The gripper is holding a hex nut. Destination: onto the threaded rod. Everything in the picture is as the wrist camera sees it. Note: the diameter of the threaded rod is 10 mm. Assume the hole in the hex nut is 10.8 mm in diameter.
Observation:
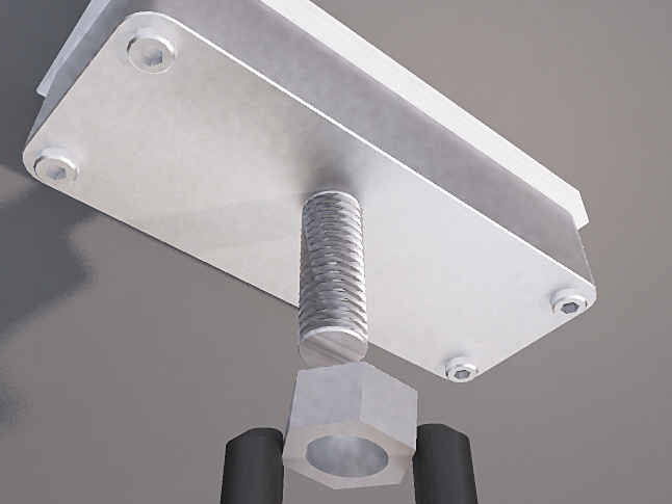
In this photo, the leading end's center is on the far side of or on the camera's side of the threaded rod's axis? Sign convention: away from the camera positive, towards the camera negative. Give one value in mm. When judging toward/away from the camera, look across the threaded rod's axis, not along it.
+3.6
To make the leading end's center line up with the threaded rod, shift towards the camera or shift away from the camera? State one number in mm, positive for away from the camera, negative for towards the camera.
-3.6
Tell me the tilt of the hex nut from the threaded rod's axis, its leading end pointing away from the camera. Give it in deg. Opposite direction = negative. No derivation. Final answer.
0
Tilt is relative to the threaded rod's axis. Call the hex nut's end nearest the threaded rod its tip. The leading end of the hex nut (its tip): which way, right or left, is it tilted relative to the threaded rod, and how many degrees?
Right, 6°
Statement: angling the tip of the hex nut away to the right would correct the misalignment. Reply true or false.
false
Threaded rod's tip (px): x=332, y=350
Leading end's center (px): x=352, y=397
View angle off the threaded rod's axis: 56°
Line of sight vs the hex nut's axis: 59°
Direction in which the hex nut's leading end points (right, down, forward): [0.08, -0.66, 0.75]
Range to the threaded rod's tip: 11.3 cm
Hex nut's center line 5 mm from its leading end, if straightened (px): x=352, y=431
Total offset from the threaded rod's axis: 4.4 mm
